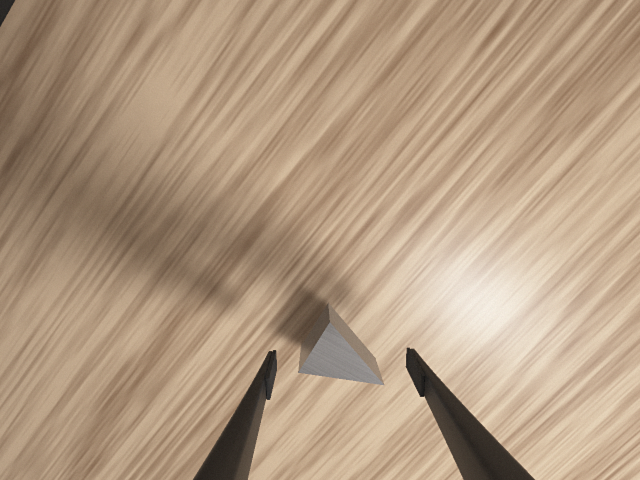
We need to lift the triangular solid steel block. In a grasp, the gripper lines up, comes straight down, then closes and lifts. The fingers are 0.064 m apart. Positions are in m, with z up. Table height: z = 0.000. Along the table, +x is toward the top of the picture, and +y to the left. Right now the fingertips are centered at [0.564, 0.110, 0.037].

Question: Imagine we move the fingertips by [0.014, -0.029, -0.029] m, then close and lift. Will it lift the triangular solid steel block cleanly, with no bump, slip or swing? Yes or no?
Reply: No

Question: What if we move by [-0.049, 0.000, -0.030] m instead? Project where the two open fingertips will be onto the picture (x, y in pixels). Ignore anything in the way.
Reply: [286, 402] and [388, 400]

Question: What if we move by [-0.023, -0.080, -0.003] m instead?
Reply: [431, 396] and [554, 393]

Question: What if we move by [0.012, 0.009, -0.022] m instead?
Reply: [265, 317] and [380, 315]

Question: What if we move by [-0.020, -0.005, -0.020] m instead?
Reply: [290, 370] and [401, 368]
